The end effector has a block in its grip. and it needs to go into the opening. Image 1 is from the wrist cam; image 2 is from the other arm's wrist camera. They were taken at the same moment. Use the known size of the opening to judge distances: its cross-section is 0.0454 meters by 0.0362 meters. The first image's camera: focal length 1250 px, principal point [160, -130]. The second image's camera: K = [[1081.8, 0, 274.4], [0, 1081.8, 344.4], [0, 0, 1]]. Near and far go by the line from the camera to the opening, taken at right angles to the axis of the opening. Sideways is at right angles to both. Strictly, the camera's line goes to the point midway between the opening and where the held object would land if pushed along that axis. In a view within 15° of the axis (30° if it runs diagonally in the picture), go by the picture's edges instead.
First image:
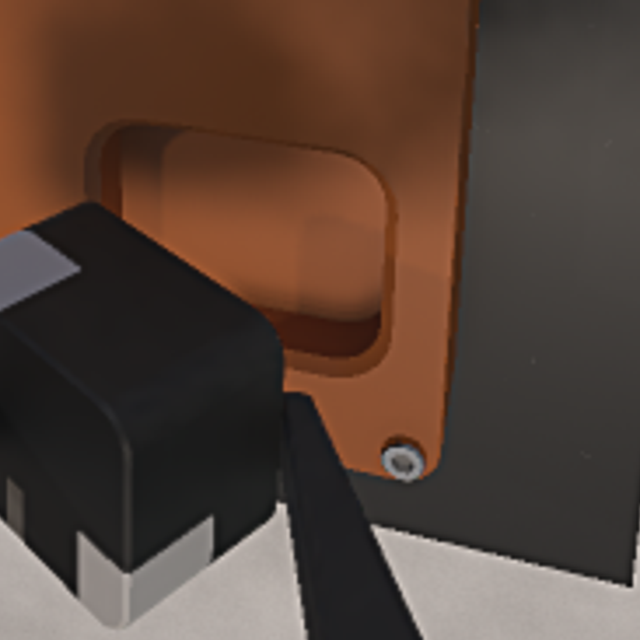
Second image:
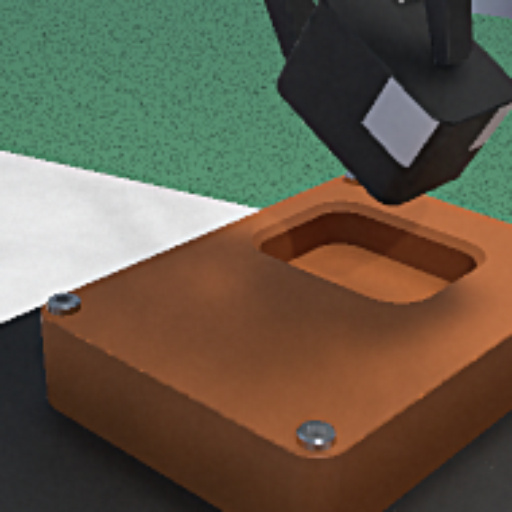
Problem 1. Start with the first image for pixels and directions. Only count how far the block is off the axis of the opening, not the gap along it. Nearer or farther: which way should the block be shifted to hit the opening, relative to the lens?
Farther
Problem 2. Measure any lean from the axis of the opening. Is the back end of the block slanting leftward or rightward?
It slants leftward.
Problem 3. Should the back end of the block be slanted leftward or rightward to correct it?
It should be slanted rightward.
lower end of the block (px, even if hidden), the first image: [172, 351]
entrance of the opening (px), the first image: [234, 248]
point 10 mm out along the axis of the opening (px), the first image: [216, 287]
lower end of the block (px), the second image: [368, 129]
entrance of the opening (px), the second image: [368, 247]
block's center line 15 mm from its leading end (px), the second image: [401, 79]
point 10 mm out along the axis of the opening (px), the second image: [371, 208]
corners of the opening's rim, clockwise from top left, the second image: [246, 241], [340, 199], [490, 253], [402, 305]
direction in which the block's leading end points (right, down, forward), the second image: [-0.39, 0.56, 0.73]
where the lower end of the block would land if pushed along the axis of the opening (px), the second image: [358, 252]
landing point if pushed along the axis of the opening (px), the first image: [233, 225]
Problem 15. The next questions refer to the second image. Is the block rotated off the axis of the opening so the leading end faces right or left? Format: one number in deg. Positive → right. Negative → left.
-23
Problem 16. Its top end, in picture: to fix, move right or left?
left
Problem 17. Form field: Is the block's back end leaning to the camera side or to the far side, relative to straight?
The back end leans 19° to the camera side.
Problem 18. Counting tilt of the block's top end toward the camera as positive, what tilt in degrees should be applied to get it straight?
-19°
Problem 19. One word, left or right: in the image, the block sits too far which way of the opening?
left
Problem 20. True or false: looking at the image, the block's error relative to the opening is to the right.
False
